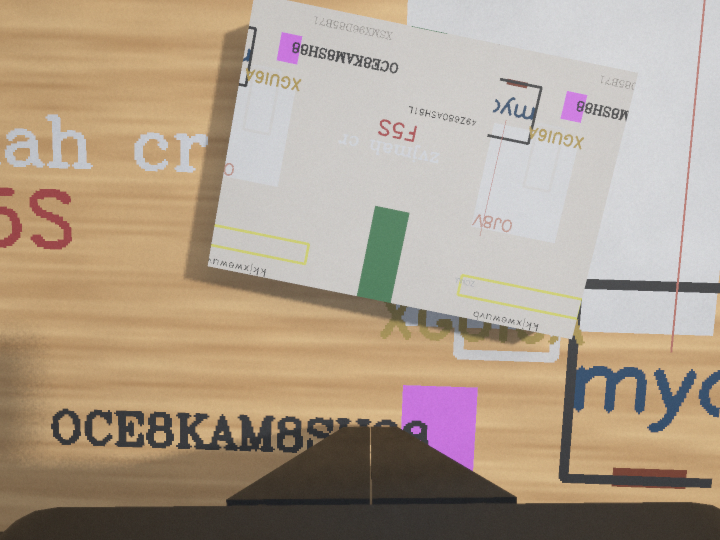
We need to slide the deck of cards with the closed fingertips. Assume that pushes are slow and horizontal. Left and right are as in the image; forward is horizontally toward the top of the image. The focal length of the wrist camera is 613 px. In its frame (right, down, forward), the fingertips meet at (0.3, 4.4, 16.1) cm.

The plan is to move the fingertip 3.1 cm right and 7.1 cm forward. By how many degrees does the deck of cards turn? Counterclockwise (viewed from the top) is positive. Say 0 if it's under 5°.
34
